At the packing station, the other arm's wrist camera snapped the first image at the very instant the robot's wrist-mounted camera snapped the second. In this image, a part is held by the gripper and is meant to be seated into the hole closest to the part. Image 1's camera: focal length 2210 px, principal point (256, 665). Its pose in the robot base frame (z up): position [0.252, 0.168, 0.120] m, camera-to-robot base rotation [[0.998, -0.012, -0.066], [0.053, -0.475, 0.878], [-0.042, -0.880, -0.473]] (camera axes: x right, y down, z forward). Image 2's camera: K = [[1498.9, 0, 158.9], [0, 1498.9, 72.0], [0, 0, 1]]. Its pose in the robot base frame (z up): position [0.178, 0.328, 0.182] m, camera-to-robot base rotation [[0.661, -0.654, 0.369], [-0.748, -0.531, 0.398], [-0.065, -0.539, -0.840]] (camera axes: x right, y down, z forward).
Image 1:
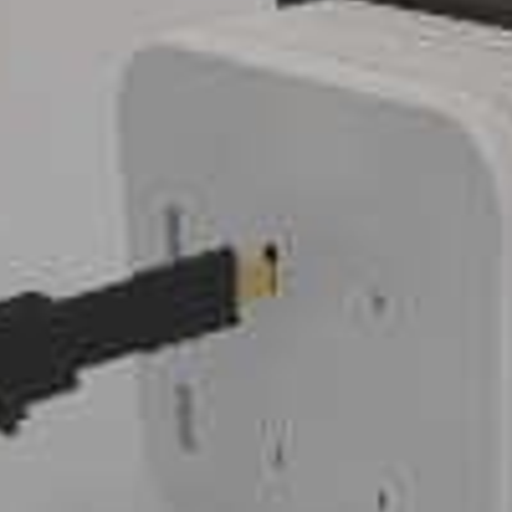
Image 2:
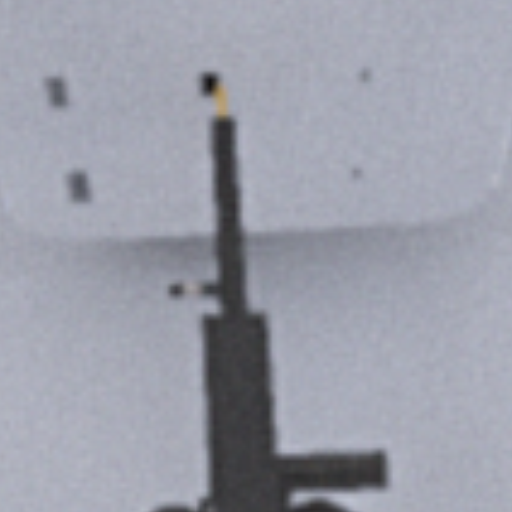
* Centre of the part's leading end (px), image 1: (272, 273)
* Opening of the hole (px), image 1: (270, 267)
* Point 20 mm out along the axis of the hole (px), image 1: (114, 315)
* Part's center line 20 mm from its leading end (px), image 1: (115, 321)
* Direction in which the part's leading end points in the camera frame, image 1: [0.77, -0.33, 0.55]
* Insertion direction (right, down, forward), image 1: [0.77, -0.33, 0.55]
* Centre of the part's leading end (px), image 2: (220, 90)
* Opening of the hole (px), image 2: (210, 84)
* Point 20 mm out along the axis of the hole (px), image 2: (219, 257)
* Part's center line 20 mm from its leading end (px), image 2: (230, 263)
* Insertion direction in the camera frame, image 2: [-0.03, -0.84, 0.54]
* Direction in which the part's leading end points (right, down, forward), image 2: [-0.03, -0.84, 0.54]
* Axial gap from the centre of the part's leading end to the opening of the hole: 0.6 mm
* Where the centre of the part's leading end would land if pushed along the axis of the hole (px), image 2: (220, 85)
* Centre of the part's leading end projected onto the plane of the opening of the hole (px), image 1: (277, 271)
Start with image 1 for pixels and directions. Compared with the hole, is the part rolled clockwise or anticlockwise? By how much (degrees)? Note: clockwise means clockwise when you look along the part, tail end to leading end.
Hard to tell from this view: probably between 18.0° clockwise and 14.0° anticlockwise. A closer look or another angle would help.
